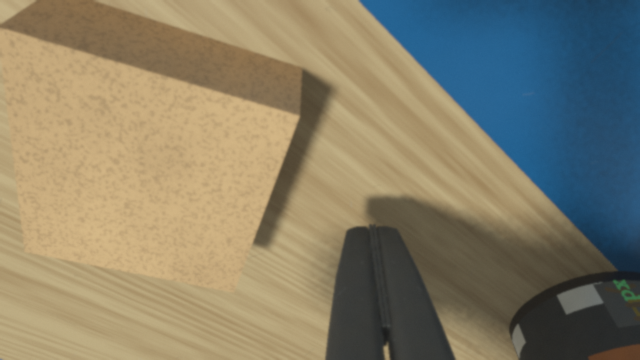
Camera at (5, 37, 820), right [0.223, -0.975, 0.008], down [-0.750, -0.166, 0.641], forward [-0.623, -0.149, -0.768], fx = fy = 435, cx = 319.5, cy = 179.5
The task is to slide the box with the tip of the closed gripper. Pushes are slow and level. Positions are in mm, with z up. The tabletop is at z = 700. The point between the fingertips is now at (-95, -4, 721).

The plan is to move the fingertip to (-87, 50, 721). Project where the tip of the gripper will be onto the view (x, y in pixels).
(208, 191)

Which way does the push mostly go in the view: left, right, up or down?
left

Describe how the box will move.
It slides along with almost no turn.

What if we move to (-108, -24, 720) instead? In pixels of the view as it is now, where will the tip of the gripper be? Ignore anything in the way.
(414, 265)

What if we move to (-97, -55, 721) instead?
(508, 258)

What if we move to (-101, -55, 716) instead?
(497, 255)

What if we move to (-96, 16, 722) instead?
(312, 231)

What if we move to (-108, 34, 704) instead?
(256, 209)

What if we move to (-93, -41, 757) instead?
(513, 347)

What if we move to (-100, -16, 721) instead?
(399, 248)
